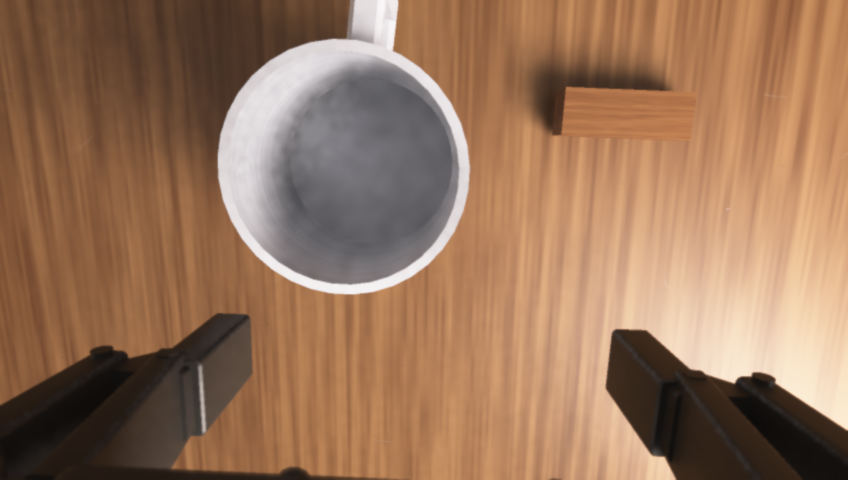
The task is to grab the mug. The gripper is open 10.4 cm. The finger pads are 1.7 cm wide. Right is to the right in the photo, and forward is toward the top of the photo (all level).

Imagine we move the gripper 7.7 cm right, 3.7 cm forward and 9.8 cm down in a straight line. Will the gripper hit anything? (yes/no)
yes
